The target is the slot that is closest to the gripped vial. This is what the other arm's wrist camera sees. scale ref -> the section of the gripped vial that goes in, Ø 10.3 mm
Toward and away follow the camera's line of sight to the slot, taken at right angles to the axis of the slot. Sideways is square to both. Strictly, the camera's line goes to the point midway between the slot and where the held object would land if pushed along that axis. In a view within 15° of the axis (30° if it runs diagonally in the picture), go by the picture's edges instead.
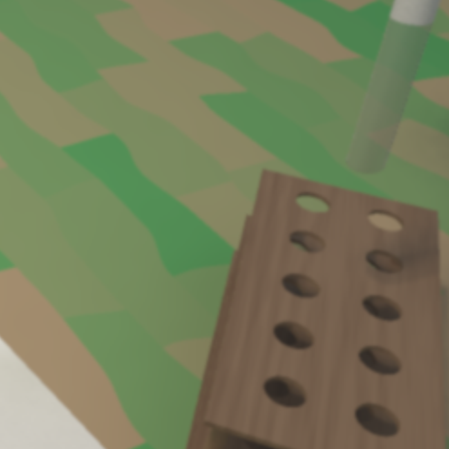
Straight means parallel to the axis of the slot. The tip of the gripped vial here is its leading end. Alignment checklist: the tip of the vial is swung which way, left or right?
right

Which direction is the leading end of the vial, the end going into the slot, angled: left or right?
right

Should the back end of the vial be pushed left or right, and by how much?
Right, 5.3°

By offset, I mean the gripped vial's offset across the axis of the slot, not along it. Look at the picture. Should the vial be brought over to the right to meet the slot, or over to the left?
left

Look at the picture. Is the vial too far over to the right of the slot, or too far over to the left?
right

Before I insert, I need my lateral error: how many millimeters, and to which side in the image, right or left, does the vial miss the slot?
3.0 mm, right

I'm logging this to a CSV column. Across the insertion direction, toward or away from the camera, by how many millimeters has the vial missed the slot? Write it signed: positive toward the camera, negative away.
-5.5

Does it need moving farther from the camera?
No.

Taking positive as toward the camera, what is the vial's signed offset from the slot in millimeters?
-5.5 mm

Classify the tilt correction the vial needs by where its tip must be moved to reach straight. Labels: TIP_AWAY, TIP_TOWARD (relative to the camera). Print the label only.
TIP_AWAY
